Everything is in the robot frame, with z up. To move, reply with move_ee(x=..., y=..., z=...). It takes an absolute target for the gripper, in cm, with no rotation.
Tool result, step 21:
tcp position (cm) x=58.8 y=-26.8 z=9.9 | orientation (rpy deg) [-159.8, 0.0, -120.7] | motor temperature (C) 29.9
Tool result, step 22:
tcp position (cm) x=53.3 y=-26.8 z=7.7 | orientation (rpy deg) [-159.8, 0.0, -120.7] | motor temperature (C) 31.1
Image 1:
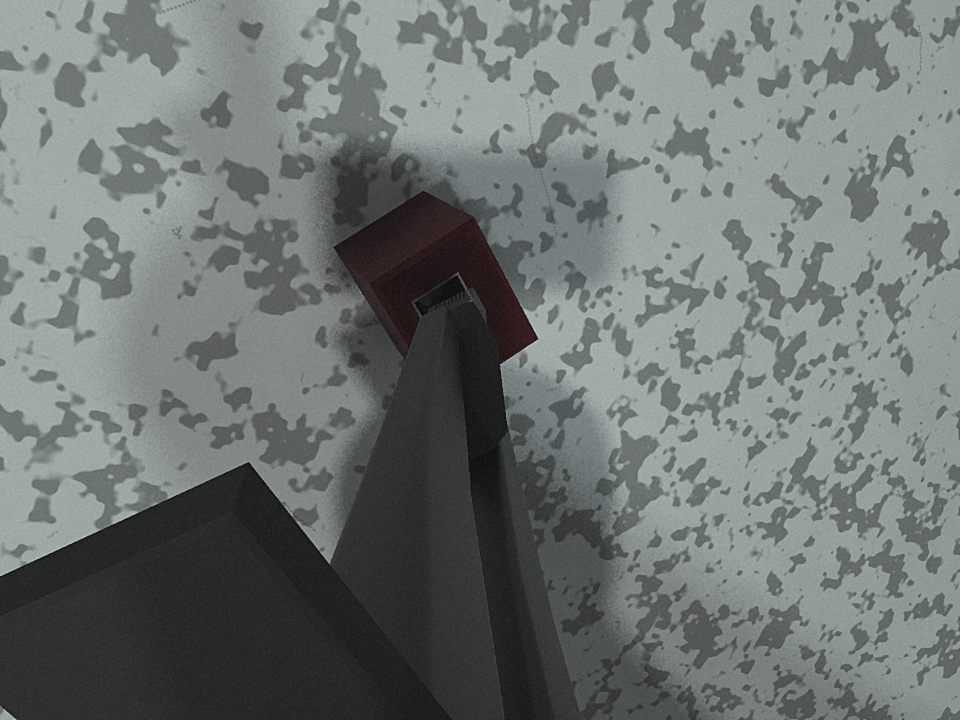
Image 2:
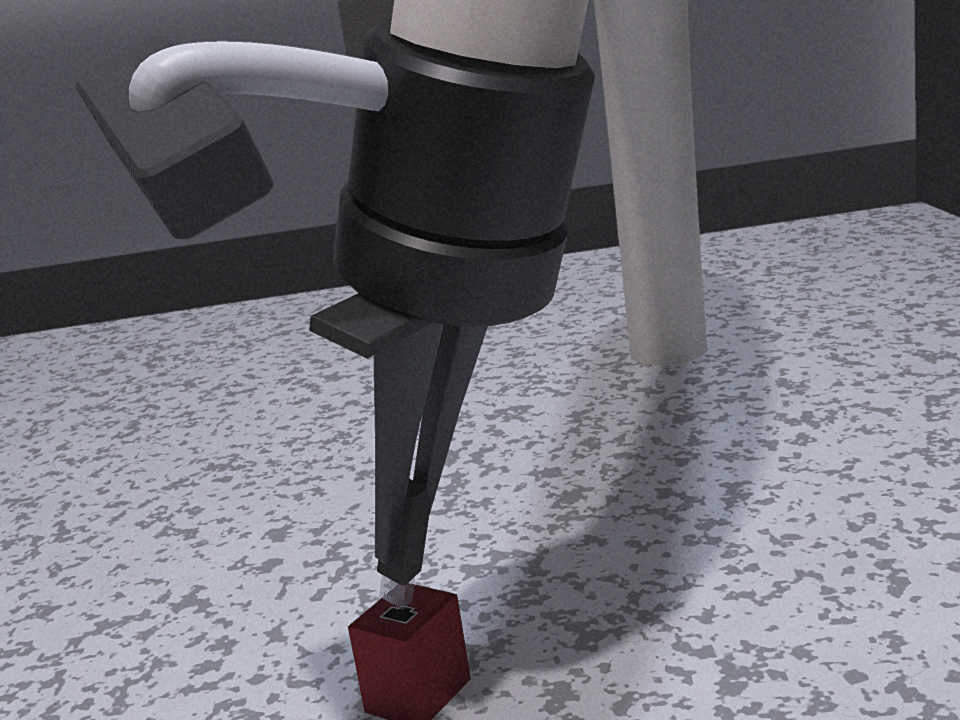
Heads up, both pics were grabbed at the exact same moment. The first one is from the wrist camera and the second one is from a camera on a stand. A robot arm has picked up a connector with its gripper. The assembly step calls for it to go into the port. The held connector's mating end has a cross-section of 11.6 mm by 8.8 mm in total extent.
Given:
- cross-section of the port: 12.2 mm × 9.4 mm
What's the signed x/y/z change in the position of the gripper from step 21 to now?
x=-5.5 y=0.0 z=-2.2
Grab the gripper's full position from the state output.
x=53.3 y=-26.8 z=7.7
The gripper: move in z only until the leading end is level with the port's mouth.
move_ee(x=53.3, y=-26.8, z=7.0)
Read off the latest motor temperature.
31.1 C
